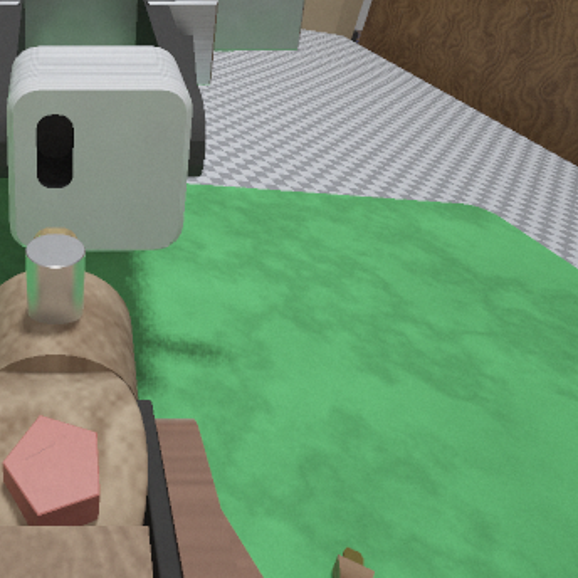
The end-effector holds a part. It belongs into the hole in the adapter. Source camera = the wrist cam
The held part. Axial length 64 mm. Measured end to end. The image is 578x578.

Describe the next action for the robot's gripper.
Swing the part's tail end 11 degrees closer to the camera, pivoting on its tip. Then guide it straight in.

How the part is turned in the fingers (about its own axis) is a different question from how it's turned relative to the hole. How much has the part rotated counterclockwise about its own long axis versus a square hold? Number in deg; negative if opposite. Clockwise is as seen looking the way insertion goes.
0

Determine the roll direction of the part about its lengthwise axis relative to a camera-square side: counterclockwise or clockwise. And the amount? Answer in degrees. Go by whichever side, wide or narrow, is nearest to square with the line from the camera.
0 degrees

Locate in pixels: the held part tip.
(55, 262)

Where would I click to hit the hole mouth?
(55, 152)

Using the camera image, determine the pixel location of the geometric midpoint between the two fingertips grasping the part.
(55, 437)

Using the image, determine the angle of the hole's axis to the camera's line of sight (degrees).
29

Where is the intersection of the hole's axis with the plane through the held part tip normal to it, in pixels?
(55, 262)

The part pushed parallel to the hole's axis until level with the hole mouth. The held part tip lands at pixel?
(54, 152)

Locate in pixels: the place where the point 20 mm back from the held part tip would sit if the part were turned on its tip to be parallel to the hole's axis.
(56, 385)
